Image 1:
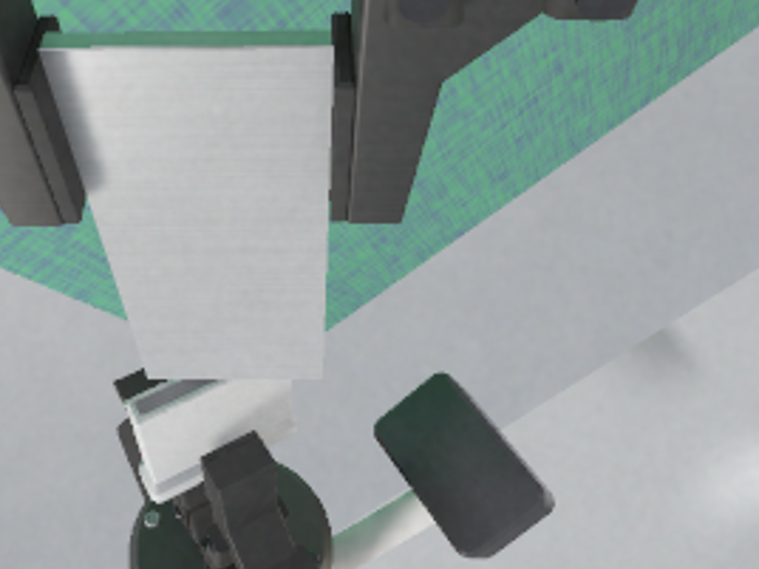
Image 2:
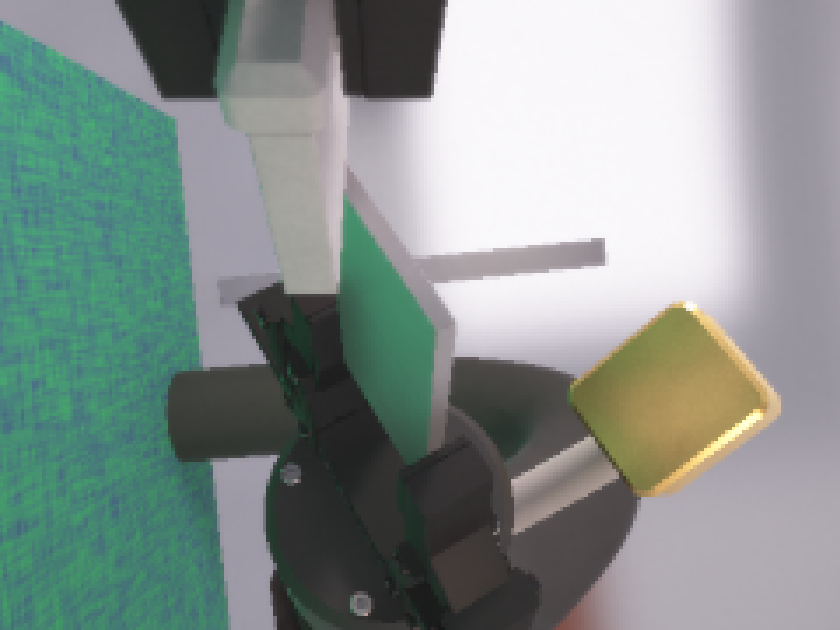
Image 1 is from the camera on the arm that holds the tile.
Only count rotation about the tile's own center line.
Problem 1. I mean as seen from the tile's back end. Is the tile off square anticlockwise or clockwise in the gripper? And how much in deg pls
0.0°
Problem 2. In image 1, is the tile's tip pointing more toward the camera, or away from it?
Away
